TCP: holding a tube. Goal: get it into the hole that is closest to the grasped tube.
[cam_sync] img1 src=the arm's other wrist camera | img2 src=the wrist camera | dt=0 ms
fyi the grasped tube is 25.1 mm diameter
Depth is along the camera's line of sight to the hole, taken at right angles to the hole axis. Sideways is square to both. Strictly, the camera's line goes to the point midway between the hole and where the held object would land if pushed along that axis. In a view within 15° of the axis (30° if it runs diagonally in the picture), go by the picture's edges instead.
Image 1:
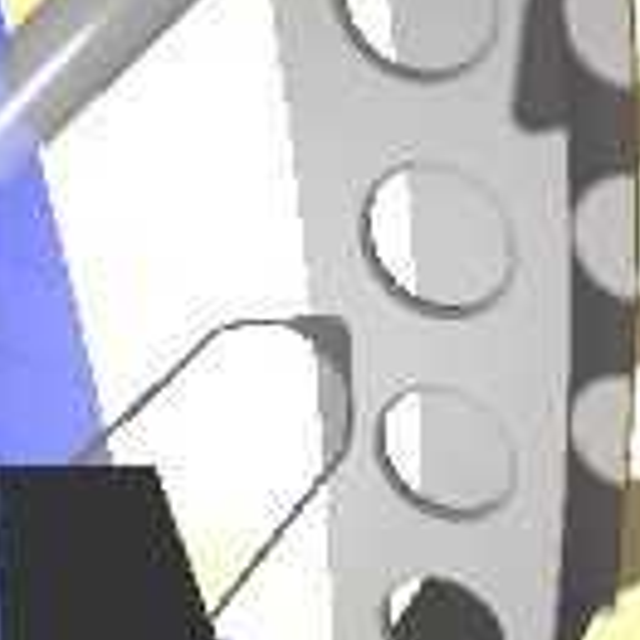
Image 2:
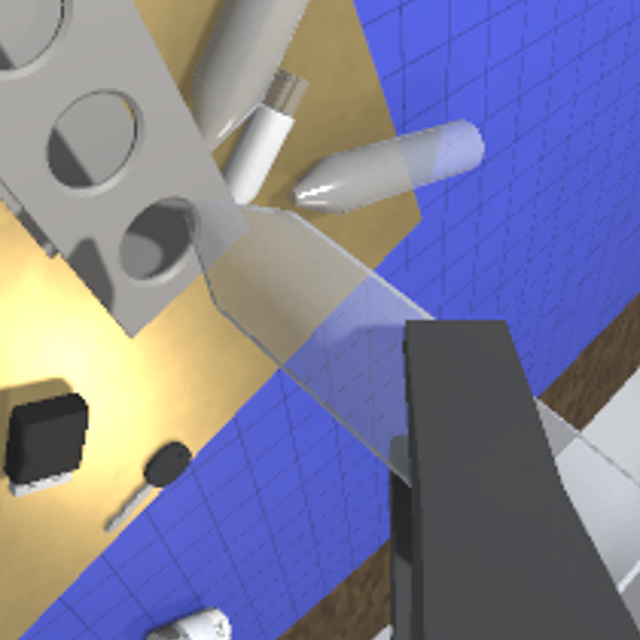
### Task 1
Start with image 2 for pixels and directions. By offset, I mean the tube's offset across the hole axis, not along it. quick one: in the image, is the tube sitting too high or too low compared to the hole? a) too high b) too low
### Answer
a
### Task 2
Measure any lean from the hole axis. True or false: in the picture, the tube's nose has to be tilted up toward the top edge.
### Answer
False
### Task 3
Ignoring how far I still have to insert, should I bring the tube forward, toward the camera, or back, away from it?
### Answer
I should bring it forward.
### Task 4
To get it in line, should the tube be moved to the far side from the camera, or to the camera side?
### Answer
To the camera side, 2.1 mm.
